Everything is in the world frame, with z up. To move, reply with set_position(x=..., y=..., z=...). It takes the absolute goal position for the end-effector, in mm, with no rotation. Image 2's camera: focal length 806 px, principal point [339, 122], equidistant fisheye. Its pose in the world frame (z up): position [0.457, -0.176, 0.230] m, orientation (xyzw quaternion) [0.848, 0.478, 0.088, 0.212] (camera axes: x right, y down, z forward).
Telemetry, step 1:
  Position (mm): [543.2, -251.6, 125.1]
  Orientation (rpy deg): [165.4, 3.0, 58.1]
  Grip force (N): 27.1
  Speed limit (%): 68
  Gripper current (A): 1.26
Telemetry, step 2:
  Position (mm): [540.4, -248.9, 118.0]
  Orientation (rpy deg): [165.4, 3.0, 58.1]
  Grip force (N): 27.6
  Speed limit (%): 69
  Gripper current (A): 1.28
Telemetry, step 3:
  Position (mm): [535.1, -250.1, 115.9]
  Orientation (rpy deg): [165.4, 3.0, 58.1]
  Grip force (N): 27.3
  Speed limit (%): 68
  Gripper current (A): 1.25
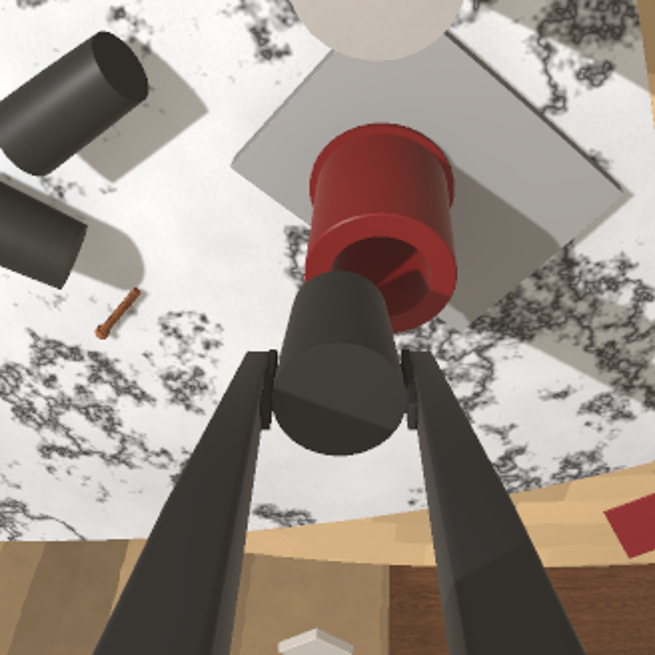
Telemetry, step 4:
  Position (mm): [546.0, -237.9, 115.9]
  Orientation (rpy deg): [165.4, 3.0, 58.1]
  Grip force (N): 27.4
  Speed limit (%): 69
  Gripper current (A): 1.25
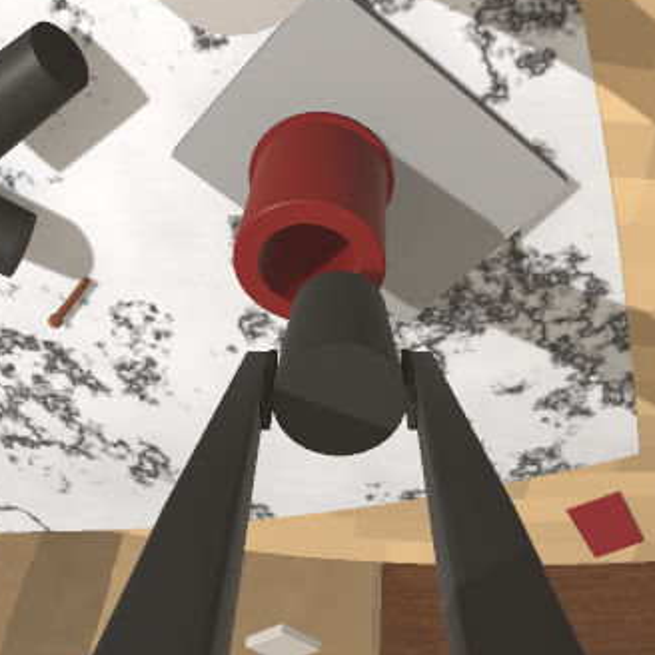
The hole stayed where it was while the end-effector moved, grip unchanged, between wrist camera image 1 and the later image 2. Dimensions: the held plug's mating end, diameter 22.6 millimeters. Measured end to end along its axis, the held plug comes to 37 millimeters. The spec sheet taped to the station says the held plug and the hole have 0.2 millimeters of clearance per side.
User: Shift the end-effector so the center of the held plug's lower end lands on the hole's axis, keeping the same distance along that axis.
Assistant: set_position(x=536.8, y=-240.8, z=115.9)
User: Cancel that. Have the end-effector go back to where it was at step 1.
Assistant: set_position(x=543.2, y=-251.6, z=125.1)
